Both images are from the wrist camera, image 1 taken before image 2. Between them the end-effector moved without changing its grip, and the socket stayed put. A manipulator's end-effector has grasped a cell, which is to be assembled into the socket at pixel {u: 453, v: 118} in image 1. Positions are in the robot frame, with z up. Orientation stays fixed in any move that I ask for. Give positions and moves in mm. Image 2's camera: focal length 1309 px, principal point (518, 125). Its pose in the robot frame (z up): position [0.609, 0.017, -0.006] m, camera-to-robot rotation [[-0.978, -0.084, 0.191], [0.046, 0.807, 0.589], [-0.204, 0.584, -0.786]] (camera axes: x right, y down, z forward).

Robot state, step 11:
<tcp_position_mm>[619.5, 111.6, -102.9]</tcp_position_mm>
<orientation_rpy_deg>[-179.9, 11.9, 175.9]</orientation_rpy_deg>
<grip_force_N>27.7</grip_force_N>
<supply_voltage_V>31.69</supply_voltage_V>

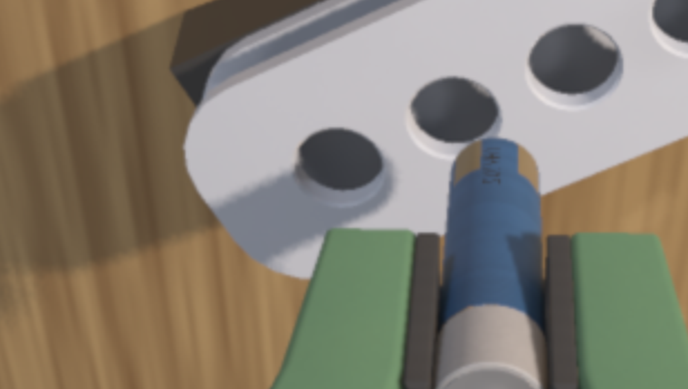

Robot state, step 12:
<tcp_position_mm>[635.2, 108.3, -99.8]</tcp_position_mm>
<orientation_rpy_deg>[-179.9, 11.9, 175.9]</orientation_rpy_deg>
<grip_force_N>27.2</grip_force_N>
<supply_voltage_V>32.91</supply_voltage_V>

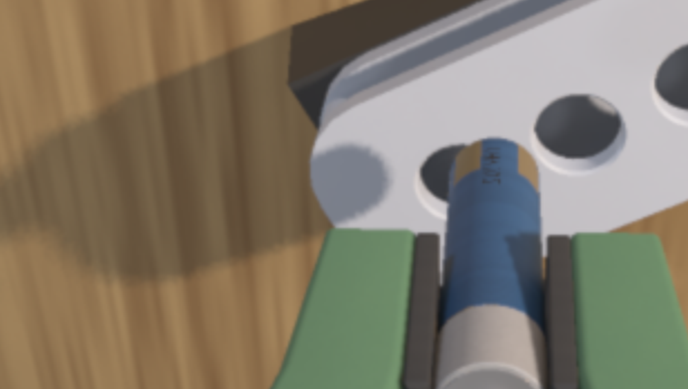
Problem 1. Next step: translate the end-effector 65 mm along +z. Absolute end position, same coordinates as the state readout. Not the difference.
[635.2, 108.3, -34.8]

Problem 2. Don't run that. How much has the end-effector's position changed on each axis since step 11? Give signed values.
[15.7, -3.3, 3.1]

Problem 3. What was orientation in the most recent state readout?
[-179.9, 11.9, 175.9]
